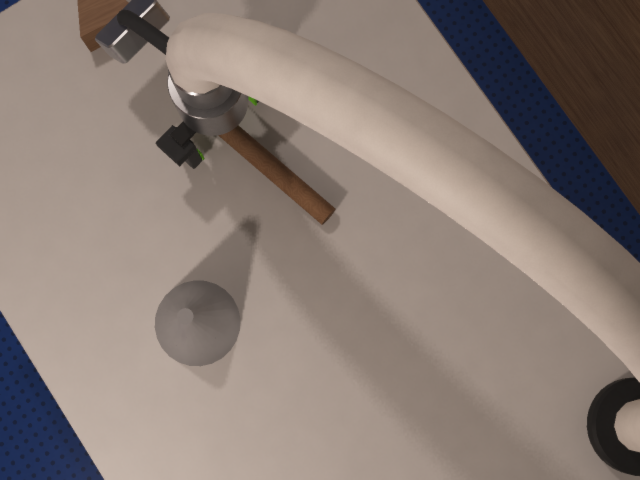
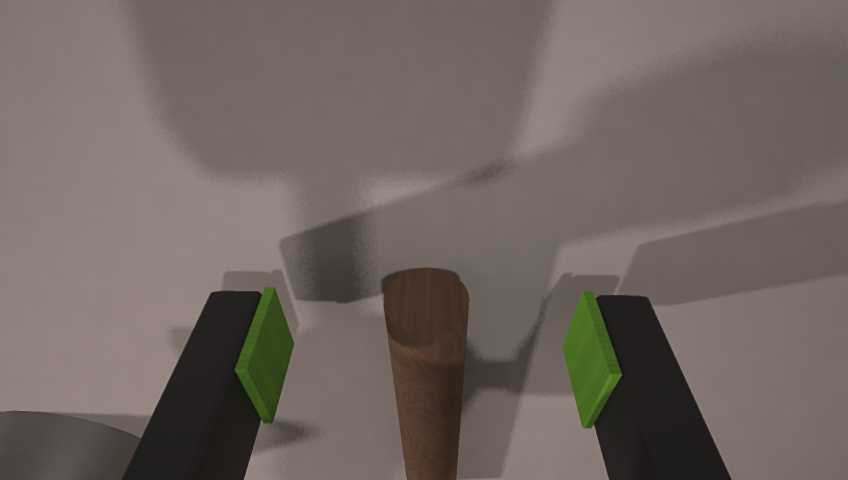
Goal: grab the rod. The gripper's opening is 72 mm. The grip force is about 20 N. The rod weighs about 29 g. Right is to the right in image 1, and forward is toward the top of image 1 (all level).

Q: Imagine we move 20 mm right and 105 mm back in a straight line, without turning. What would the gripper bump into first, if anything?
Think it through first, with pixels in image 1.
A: Path of the gripper's tip: (221, 124) to (240, 229)
Height above the table: 10 mm to 10 mm
After 42 mm, a finger hits the rod at (262, 146).
Answer: The rod
